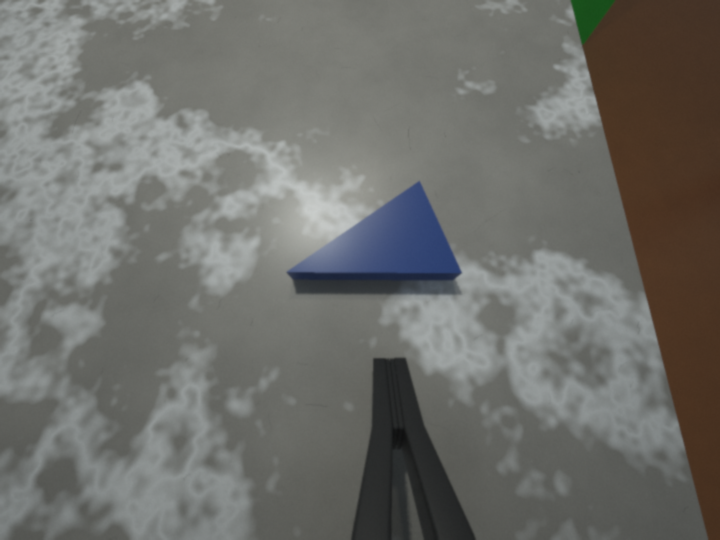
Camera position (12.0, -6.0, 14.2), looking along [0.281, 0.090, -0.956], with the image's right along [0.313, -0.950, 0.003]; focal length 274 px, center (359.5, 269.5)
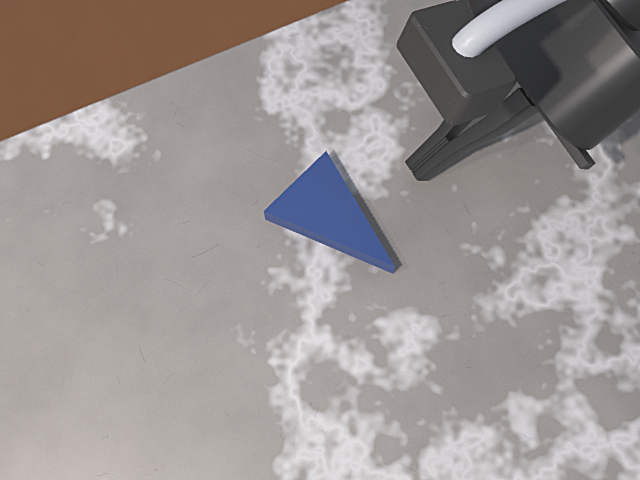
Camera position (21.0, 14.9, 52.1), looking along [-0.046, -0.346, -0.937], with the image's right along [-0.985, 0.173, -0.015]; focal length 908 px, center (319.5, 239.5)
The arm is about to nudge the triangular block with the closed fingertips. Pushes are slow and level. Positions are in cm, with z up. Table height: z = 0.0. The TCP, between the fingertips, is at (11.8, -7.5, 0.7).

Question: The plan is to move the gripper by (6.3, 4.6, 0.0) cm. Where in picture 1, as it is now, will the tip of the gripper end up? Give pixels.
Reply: (340, 223)

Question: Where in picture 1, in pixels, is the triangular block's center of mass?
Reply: (388, 244)

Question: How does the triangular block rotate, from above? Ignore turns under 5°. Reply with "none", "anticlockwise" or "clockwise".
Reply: clockwise

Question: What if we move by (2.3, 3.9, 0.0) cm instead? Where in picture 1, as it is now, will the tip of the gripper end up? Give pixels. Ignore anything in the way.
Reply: (326, 297)
